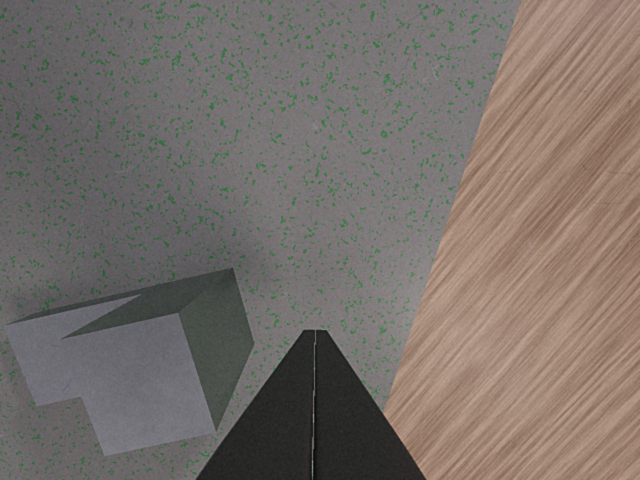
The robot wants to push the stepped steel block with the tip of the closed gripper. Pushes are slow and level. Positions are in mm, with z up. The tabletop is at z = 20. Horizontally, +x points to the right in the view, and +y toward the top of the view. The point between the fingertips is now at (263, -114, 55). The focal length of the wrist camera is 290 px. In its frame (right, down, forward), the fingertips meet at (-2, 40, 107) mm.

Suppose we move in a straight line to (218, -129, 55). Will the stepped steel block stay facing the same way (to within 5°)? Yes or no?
No

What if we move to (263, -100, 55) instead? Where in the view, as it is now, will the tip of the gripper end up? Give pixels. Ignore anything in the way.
(314, 312)

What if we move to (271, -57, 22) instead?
(332, 193)

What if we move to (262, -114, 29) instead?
(311, 318)
